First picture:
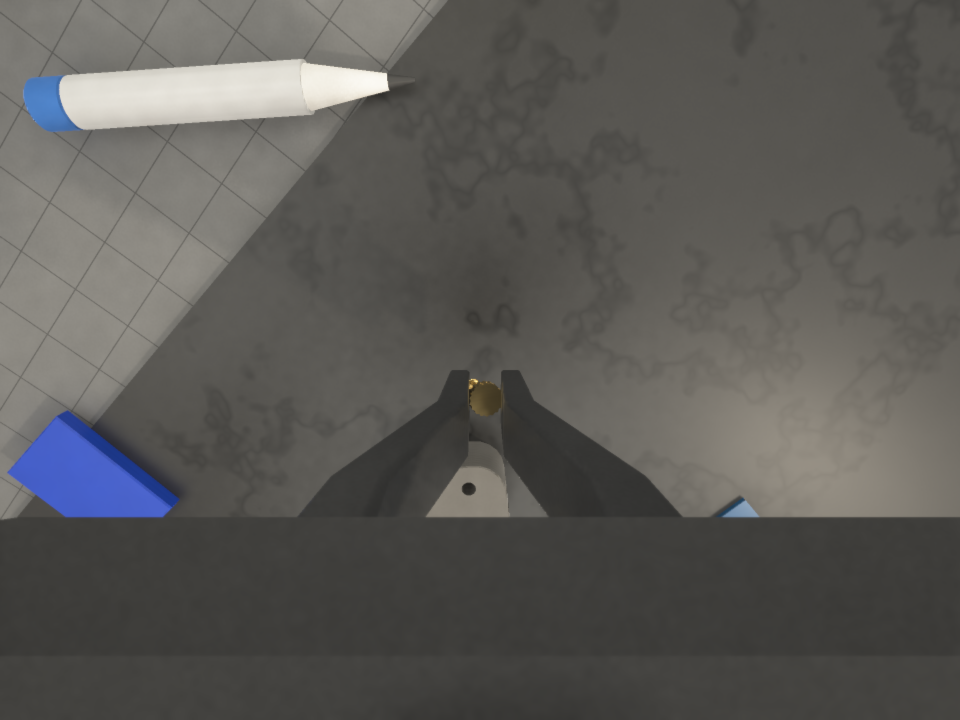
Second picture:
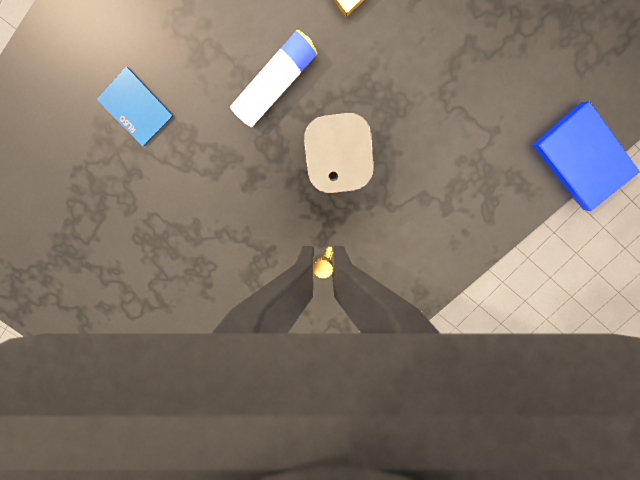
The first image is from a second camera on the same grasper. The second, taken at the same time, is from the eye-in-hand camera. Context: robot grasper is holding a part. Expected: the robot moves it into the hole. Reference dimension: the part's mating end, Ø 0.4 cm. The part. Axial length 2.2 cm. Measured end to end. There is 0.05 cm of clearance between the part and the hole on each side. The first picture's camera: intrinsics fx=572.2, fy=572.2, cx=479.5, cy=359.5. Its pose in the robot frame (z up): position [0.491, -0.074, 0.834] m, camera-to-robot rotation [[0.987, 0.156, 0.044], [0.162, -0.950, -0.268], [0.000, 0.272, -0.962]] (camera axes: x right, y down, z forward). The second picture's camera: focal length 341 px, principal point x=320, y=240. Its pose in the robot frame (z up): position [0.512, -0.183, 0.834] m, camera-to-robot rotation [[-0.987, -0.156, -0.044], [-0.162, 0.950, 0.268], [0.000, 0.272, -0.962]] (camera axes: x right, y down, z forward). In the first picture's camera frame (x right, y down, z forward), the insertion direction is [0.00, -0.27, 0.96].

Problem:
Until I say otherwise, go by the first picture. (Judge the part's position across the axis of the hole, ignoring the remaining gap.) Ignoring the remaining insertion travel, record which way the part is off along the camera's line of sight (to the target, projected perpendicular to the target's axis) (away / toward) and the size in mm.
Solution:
Toward, 38.3 mm
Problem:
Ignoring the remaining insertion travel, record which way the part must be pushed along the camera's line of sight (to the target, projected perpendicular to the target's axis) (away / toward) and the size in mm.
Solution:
Away, 38.3 mm
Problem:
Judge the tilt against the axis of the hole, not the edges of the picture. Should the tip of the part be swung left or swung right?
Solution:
It should be swung right.
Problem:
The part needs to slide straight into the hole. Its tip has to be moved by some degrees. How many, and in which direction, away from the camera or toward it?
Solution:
7 degrees, toward the camera.
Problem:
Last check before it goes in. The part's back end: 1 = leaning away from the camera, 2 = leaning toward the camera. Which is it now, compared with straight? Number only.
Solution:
2
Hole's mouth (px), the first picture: x=468, y=489
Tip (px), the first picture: x=473, y=384
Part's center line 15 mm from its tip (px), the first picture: x=482, y=394
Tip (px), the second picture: x=329, y=250
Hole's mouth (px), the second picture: x=333, y=176
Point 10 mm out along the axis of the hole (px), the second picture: x=334, y=178
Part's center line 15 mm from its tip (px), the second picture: x=324, y=262
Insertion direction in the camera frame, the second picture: [0.00, -0.27, 0.96]
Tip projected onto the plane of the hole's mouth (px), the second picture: x=329, y=248
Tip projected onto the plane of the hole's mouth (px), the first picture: x=473, y=381
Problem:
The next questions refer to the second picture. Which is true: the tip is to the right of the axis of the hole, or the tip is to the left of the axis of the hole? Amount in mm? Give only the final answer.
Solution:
1.7 mm left
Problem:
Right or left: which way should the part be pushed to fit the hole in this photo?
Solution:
It should be pushed to the right.
